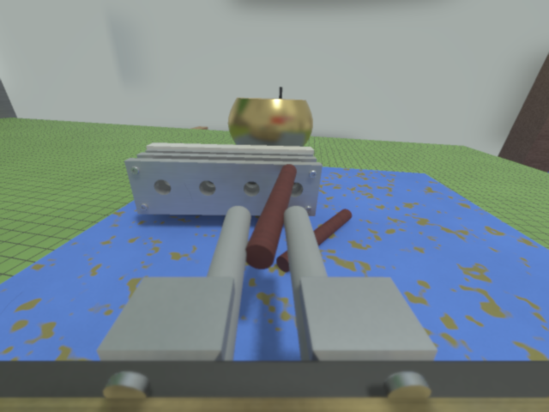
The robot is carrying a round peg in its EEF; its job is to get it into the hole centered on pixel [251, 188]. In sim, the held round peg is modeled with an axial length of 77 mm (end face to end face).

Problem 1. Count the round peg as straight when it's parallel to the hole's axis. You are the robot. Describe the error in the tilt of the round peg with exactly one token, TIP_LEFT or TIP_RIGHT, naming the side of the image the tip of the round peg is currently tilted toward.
TIP_RIGHT
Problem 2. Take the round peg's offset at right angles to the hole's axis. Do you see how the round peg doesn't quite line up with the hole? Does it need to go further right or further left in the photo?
It needs to go further left.
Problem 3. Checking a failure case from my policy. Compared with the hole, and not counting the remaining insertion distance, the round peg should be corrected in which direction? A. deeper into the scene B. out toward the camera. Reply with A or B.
A
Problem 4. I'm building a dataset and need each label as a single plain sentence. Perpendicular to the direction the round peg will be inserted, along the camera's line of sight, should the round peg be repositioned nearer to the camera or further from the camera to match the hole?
It should be repositioned further from the camera.
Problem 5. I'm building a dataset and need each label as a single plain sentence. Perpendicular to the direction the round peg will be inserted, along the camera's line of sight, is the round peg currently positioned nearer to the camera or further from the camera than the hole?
It is positioned nearer to the camera.
